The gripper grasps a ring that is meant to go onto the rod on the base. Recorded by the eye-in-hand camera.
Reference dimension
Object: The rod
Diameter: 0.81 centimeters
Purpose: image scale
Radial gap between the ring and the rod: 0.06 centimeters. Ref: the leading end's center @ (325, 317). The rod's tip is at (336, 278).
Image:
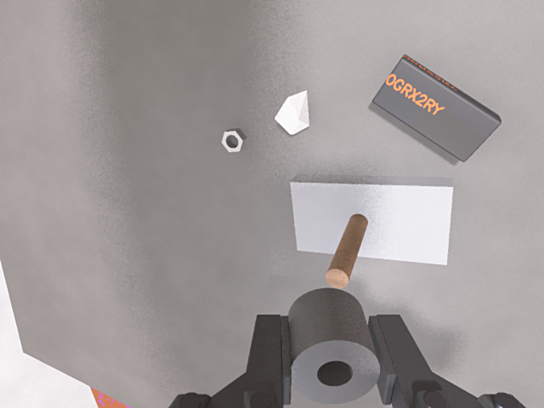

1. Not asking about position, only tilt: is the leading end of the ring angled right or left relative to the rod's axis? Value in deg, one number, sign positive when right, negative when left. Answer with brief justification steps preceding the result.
Leading end at (325, 317)
20 mm back along its center line: (334, 370)
If it were straight, that would be at (306, 368)
The difference has a component of 27.1 px right
At about 3.96 px/mm, that's 27.1 / 3.96 = 6.8 mm
Its back end leans asin(6.8 / 20) = 20° that way, so its leading end points left
=> -20
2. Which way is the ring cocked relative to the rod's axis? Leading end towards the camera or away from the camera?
away
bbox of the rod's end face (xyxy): [325, 268, 348, 288]
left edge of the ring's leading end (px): (288, 311)
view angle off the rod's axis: 38 degrees
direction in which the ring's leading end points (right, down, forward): [0.00, -0.44, 0.90]
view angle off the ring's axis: 42 degrees
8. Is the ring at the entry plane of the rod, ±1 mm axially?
no
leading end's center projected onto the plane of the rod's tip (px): (339, 280)
